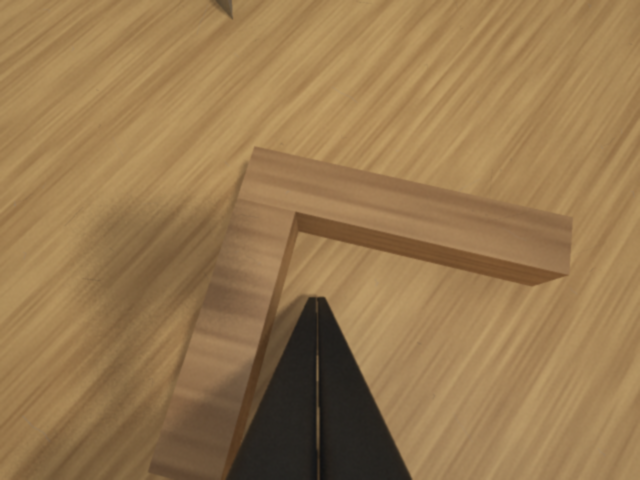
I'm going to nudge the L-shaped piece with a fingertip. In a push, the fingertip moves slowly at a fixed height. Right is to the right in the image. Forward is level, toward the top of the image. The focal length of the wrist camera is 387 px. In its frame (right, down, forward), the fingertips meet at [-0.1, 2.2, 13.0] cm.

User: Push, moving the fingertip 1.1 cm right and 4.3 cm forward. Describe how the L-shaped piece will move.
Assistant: It slides along with almost no turn.

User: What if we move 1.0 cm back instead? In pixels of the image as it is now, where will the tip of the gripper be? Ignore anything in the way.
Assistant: [316, 336]
